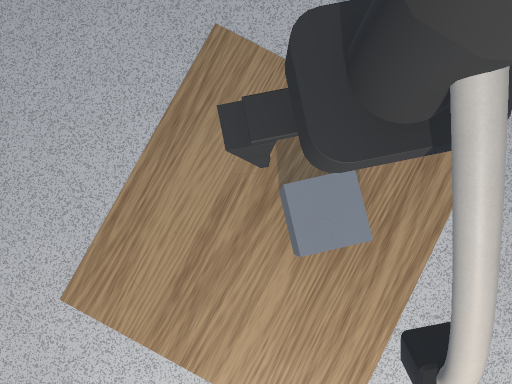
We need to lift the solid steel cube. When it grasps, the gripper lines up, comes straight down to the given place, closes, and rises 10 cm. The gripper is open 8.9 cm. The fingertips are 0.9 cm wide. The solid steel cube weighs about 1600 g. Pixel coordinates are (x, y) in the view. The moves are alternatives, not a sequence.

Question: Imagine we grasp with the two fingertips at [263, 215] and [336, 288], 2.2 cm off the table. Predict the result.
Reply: It slips out as the fingers close.

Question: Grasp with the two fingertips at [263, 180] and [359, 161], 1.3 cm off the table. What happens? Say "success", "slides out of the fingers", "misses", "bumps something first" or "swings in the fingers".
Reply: misses
